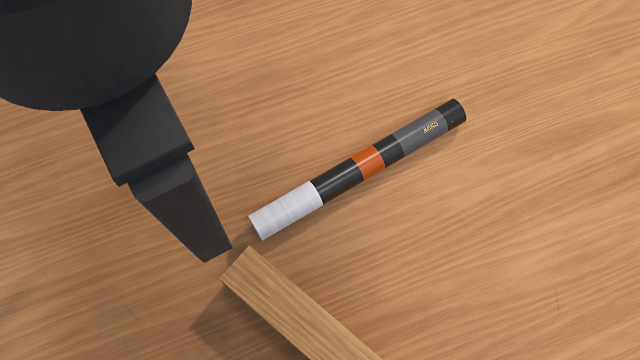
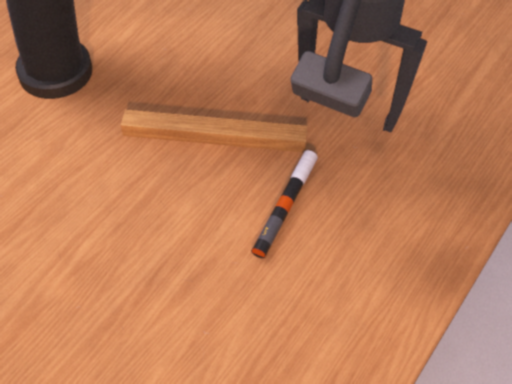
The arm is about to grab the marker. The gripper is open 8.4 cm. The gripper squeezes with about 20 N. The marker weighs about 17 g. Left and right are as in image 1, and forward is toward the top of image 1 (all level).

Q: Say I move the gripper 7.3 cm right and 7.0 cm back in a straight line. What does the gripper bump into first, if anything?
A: Nothing
